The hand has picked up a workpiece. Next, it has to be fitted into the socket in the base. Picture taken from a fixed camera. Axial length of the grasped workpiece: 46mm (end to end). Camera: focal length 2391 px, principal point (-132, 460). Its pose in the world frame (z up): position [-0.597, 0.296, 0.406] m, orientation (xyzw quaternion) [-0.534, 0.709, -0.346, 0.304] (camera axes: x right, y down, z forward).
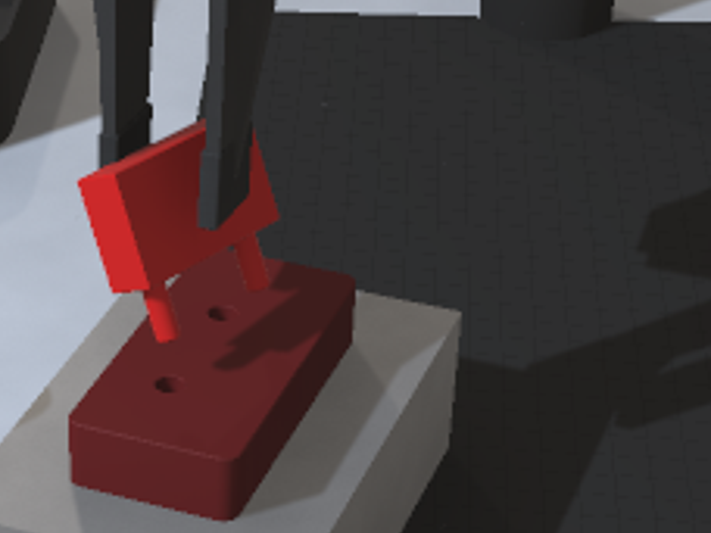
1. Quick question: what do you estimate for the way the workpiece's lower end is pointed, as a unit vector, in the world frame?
[-0.40, -0.17, -0.90]

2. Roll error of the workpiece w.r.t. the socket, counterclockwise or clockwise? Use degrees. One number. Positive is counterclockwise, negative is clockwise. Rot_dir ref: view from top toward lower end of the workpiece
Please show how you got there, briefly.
Across its lower end, its midline runs from (206, 314) to (224, 312)
Matched to the socket, that would run from (204, 315) to (226, 311)
So it's rolled about 16° clockwise
Final answer: -16

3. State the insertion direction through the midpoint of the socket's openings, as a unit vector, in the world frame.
[0.00, 0.00, -1.00]

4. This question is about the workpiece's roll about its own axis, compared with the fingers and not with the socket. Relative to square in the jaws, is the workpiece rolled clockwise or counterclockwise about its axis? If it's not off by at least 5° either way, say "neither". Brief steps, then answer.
Across its lower end, its midline runs from (206, 314) to (224, 312)
Square in the fingers, that would run from (204, 316) to (226, 311)
So it's rolled about 18° clockwise
Final answer: clockwise

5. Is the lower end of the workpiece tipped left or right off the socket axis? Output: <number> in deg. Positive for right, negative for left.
18

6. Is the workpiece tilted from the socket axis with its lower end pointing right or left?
right

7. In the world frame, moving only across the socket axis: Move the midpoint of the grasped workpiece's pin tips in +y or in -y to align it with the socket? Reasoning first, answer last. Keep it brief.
Move right ≈ -4.5 mm, along [-0.37, -0.93, 0.00]
Move away from the camera ≈ 1.8 mm, along [0.93, -0.37, 0.00]
y: -4.5 × -0.93 + 1.8 × -0.37 = 3.5 mm
Final answer: +y

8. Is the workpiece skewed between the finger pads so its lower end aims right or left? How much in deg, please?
23° right

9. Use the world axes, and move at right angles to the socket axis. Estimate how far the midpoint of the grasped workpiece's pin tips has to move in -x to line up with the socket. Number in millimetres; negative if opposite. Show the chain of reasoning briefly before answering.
Move right ≈ -4.5 mm, along [-0.37, -0.93, 0.00]
Move away from the camera ≈ 1.8 mm, along [0.93, -0.37, 0.00]
x: -4.5 × -0.37 + 1.8 × 0.93 = 3.3 mm
Final answer: -3.3

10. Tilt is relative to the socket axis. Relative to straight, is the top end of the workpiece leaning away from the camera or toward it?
It leans 19 degrees away from the camera.

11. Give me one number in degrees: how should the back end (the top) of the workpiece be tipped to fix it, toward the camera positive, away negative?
+19°
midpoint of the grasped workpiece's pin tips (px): (215, 313)
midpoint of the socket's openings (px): (196, 347)
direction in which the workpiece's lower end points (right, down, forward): [0.32, 0.92, 0.23]
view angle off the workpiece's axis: 78°
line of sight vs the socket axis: 57°
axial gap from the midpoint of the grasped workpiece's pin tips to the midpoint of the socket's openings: 11.6 mm
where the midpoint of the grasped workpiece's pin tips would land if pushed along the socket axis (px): (214, 351)
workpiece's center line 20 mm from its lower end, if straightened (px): (216, 246)
